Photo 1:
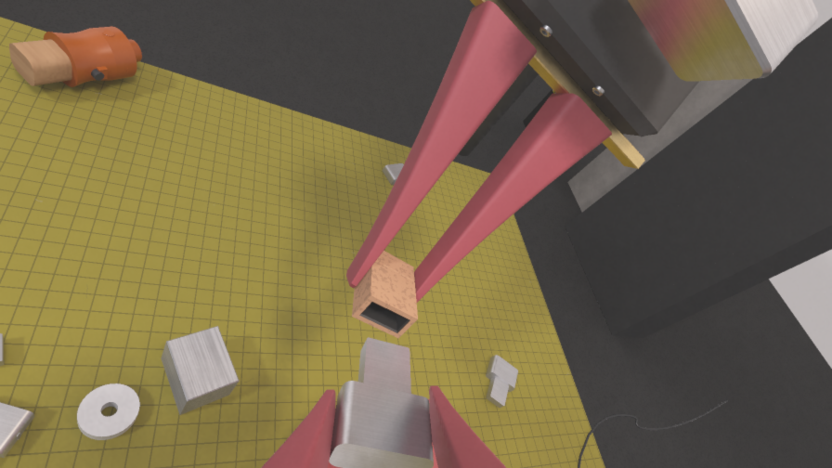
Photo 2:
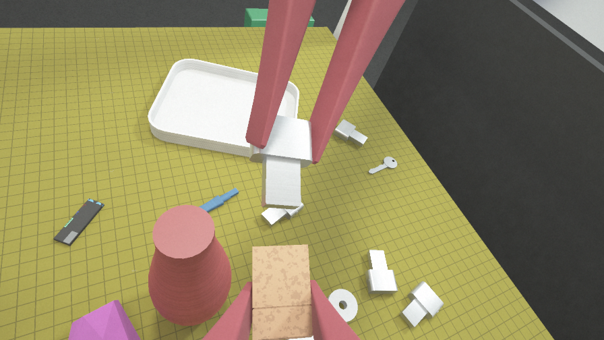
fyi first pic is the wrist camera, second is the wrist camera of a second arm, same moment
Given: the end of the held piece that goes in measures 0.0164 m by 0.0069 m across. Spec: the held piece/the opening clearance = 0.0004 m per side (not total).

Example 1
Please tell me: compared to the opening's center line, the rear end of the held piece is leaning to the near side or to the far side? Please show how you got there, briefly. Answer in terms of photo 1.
Leading end at (385, 348)
30 mm back along its center line: (383, 422)
If it were straight, that would be at (385, 424)
The difference has a component of 1.7 px to the near side
At about 1.89 px/mm, that's 1.7 / 1.89 = 0.9 mm
Its rear end leans asin(0.9 / 30) = 2° that way, so its leading end points to the far side
Answer: near side

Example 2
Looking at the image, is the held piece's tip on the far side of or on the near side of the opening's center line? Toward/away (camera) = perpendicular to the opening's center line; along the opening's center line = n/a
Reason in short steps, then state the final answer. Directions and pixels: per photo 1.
Photo 1: leading end at (385, 348), opening at (385, 317)
Photo 2: leading end at (281, 206), opening at (279, 247)
Let g be the gap along the axis, d the offset away from photo 1's camera, and s the offset to the right in photo 1
s ≈ 0.0 mm
In photo 1 it looks 11.1 mm out along the axis: 0.71 g + 0.71 d = 11.1
In photo 2 it looks 17.7 mm out along the axis: 0.99 g - 0.09 d + 0.07 s = 17.7
Solving: g = 17.7 mm, d = -2.1 mm
Answer: near side

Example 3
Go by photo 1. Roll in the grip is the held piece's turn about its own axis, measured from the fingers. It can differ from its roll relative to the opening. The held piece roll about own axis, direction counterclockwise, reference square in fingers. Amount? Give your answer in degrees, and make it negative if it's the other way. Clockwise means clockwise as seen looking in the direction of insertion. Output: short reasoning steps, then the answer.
Across its leading end, its midline runs from (364, 343) to (405, 353)
Square in the fingers, that would run from (363, 348) to (406, 348)
So it's rolled about 21° clockwise
Answer: -21

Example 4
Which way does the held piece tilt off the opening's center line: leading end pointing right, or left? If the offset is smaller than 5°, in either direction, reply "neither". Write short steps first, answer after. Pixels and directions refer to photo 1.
Leading end at (385, 348)
30 mm back along its center line: (383, 422)
If it were straight, that would be at (385, 424)
The difference has a component of 2.0 px left
At about 3.25 px/mm, that's 2.0 / 3.25 = 0.6 mm
Its rear end leans asin(0.6 / 30) = 1° that way, so its leading end points right
Answer: neither

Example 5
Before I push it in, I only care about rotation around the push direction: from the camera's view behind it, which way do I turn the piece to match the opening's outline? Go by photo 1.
Clockwise

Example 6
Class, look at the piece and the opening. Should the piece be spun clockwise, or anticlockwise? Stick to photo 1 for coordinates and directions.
clockwise

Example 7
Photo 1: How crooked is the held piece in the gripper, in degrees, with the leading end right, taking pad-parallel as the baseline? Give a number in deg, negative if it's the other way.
1
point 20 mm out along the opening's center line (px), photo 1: (385, 357)
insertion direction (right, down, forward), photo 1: [-0.06, -0.56, 0.83]
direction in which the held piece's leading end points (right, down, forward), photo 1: [-0.04, -0.54, 0.84]
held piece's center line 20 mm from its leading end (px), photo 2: (281, 165)
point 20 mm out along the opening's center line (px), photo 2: (278, 202)
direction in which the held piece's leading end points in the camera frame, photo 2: [0.02, 0.94, -0.34]
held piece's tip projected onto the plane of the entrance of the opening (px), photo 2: (282, 247)
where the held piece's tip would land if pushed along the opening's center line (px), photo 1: (385, 314)
